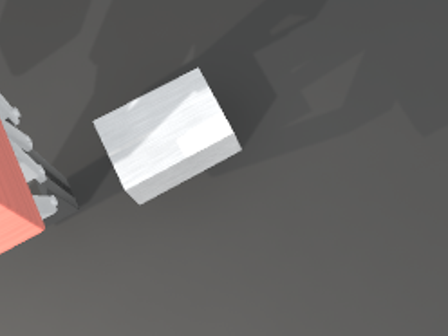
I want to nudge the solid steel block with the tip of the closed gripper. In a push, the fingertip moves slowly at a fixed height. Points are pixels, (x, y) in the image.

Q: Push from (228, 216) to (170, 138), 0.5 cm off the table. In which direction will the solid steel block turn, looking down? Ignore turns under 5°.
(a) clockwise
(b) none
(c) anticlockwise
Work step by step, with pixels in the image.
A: In the image, it goes mostly up.
The center of mass is at (169, 136). Projected to the push's height, it's at (173, 141).
The push's line passes through the center of mass.
Pushing up, through the center of mass, slides it with almost no turn.
Answer: b
